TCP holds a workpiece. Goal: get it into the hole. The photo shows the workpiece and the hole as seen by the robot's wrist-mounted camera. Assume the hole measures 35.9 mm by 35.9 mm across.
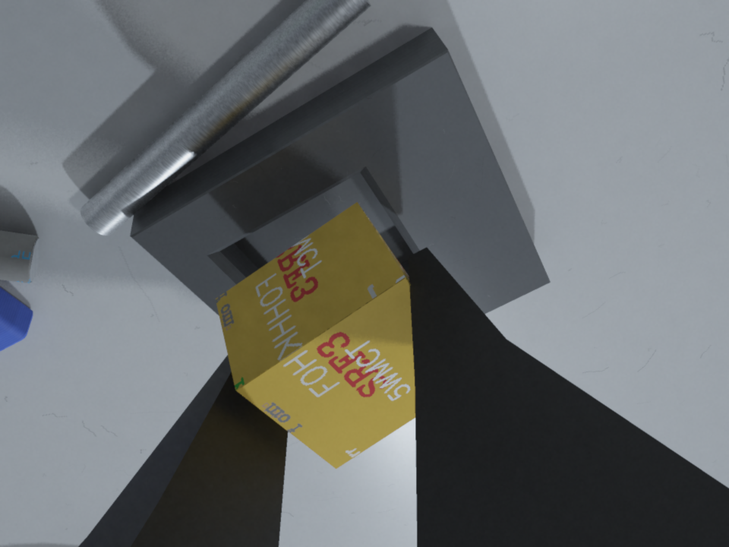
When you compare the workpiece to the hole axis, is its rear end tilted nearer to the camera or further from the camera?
nearer
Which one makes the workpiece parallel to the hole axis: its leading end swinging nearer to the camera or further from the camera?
nearer
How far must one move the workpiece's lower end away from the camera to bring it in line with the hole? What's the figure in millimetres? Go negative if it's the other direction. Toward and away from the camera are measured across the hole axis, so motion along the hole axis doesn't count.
4.6
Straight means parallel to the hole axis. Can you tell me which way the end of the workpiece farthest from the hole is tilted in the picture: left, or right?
Right
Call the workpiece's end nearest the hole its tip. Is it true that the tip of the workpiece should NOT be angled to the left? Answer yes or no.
yes
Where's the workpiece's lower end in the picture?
[328, 299]
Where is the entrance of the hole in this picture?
[330, 269]
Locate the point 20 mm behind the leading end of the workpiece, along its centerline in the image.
[358, 365]
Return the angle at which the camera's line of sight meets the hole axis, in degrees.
42°
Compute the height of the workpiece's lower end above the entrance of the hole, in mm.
14.5 mm
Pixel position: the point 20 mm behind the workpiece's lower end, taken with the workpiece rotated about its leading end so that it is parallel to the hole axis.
[342, 374]
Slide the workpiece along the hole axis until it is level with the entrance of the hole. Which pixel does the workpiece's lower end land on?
[320, 256]
